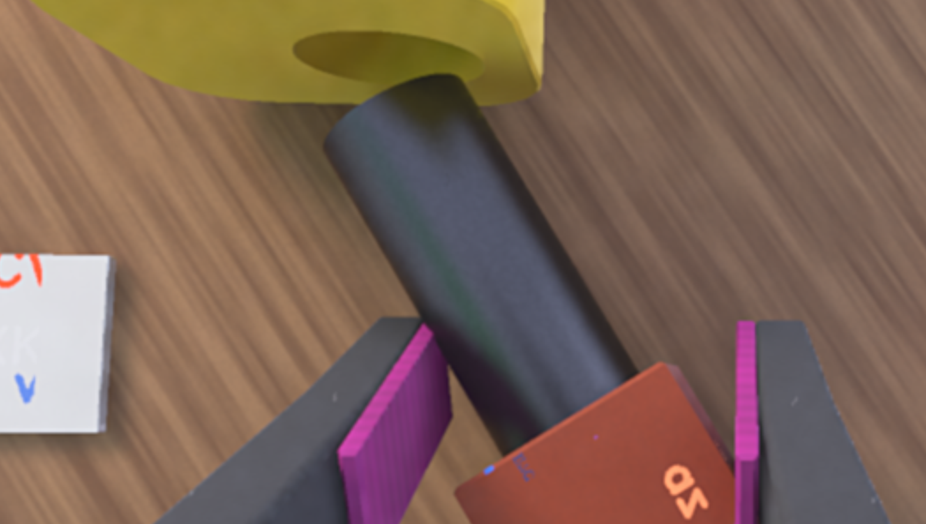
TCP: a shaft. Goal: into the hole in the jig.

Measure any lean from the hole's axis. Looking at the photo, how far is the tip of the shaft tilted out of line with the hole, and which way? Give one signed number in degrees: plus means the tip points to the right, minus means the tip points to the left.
-31°
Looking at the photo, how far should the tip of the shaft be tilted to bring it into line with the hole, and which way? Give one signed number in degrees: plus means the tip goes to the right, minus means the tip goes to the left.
31°
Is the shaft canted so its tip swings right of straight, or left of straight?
Left
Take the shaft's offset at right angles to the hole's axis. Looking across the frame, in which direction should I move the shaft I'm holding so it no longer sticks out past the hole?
To the left.
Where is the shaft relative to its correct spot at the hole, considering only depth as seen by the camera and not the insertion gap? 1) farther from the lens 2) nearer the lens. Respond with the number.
1
